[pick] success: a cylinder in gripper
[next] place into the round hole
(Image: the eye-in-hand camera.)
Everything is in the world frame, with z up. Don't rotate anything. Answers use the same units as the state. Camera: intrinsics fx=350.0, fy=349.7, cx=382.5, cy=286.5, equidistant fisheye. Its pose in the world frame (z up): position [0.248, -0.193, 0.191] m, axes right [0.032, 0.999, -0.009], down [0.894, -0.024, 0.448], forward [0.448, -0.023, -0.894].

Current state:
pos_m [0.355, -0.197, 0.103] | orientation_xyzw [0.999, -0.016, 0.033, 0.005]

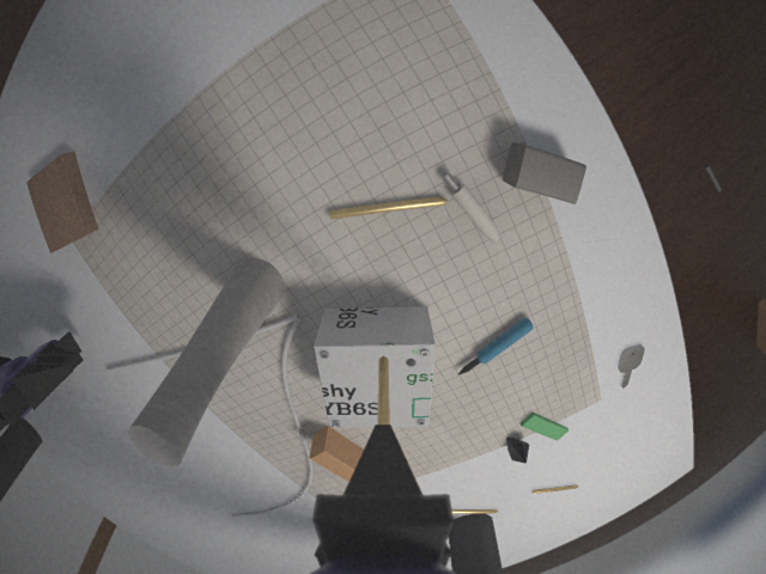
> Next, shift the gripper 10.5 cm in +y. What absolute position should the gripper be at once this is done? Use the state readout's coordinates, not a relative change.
[0.355, -0.092, 0.103]
